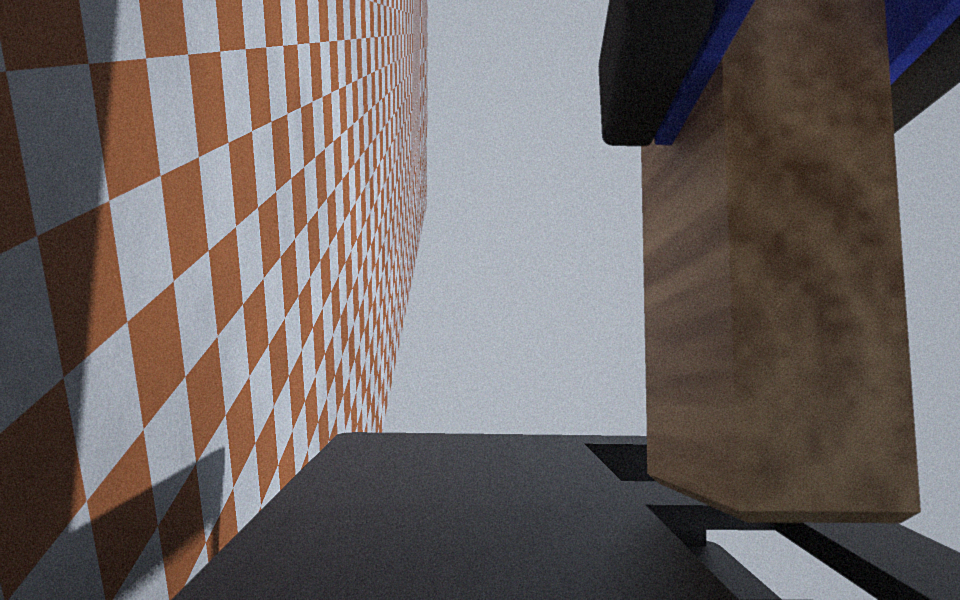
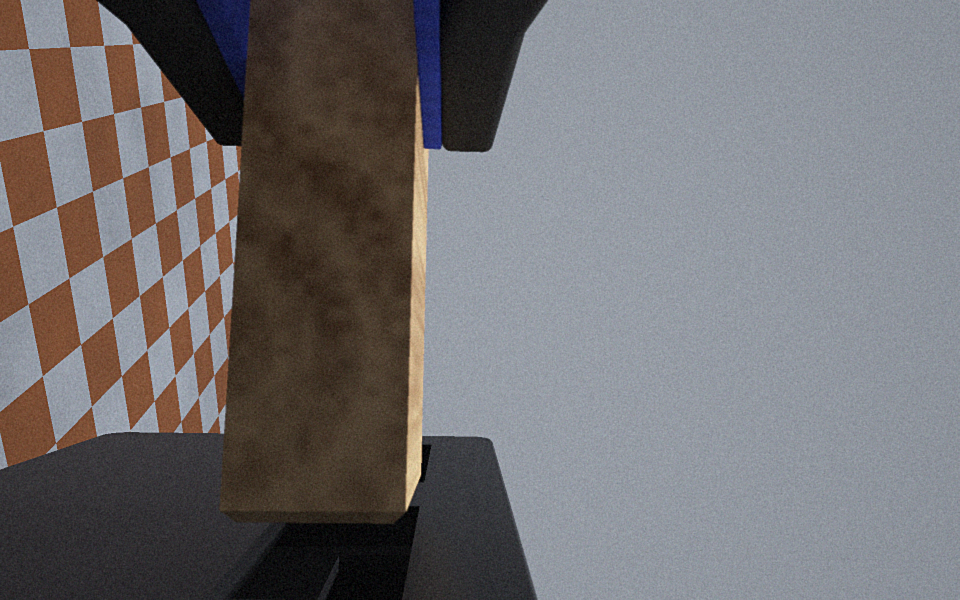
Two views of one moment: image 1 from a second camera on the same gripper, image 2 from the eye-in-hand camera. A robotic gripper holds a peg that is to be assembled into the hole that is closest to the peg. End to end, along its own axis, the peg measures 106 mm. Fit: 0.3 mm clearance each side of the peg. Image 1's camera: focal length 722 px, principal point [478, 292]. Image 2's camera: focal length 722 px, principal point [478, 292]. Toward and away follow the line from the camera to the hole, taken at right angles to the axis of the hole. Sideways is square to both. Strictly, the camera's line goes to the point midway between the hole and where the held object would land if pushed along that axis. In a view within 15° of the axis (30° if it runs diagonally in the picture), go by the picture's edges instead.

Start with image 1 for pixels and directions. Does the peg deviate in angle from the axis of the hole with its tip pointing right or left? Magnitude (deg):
3° right
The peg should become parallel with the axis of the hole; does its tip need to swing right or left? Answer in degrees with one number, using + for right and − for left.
-3
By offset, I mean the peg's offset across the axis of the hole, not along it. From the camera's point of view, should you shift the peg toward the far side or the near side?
The near side
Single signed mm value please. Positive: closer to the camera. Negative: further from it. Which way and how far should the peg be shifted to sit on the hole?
1
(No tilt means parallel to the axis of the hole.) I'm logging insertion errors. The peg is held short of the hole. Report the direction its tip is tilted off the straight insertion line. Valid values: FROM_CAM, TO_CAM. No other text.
TO_CAM
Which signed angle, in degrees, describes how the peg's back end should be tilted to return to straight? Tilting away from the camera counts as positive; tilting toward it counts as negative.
-6°
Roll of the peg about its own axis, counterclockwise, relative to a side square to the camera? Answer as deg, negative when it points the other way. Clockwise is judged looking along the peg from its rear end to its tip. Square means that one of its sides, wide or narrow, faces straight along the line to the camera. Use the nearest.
23
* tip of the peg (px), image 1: [759, 500]
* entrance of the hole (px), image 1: [760, 543]
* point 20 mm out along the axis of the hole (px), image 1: [761, 359]
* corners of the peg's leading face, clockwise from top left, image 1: [659, 483], [767, 484], [900, 523], [747, 522]
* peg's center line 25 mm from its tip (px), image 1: [750, 278]
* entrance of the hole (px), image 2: [333, 543]
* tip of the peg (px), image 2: [339, 500]
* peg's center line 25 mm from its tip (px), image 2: [347, 278]
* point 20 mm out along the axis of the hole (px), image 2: [337, 359]
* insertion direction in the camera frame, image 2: [-0.02, 1.00, -0.03]
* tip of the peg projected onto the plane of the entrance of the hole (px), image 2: [338, 539]
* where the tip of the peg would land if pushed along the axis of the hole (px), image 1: [758, 539]
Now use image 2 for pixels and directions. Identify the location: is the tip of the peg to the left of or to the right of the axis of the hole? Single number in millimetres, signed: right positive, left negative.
1
